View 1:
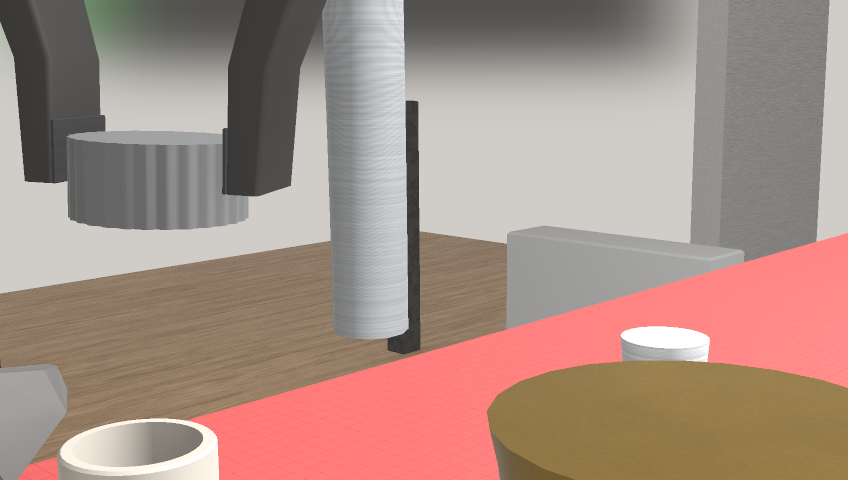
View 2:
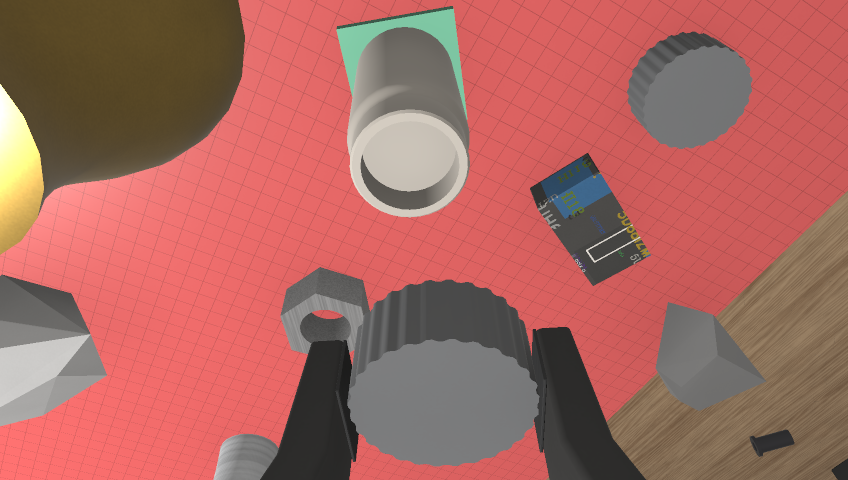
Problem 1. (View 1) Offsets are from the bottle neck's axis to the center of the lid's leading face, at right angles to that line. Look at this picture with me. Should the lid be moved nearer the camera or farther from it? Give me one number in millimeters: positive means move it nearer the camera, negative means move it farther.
+23 mm
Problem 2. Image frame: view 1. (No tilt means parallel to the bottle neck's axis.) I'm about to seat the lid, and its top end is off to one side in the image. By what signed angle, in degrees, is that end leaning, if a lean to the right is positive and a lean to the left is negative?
2°
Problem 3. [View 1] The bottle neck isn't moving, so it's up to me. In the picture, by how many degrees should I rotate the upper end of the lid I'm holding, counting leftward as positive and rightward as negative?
2°
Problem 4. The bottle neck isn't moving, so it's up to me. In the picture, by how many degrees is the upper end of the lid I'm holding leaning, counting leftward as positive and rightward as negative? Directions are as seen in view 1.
-2°
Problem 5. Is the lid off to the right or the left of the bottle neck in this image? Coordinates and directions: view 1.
The right
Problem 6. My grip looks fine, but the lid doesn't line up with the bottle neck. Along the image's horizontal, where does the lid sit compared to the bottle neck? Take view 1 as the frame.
To the right of it.
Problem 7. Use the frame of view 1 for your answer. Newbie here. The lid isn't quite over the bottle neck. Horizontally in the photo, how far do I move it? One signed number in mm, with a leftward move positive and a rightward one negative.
+7 mm
